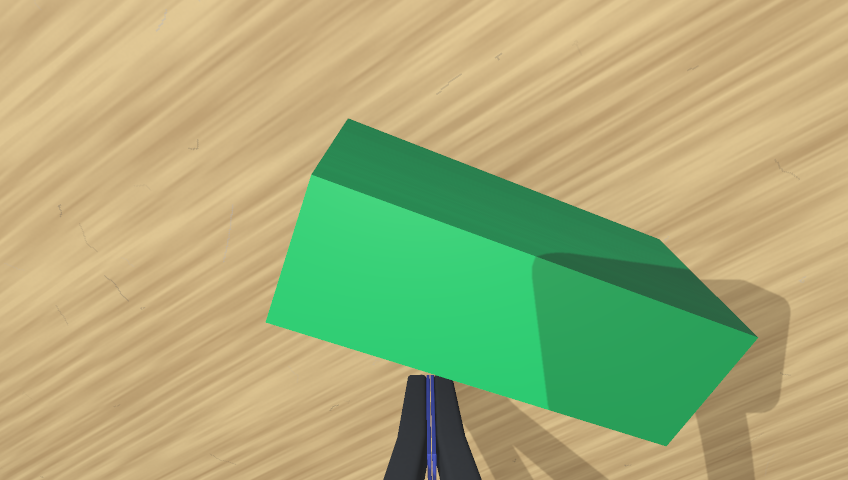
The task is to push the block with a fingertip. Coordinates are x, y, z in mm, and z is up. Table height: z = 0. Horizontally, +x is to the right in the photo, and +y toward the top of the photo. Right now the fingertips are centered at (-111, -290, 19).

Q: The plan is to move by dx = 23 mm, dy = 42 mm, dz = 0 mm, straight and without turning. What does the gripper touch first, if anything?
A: The block

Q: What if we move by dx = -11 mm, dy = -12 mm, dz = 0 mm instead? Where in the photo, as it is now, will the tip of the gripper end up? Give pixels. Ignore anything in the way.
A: (390, 422)

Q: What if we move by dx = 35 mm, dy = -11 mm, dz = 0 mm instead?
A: (551, 419)
